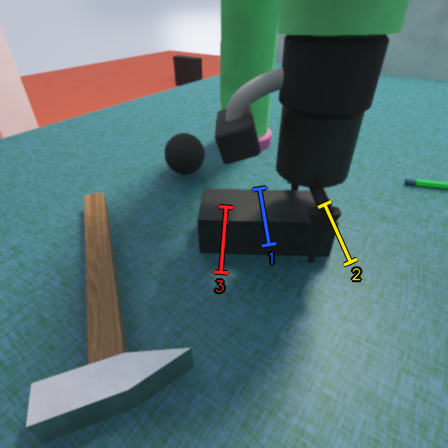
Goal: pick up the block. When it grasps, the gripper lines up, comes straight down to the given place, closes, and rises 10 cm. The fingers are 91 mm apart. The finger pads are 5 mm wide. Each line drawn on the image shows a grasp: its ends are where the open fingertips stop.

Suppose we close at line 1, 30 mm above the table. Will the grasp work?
Yes

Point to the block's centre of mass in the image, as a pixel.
(263, 221)
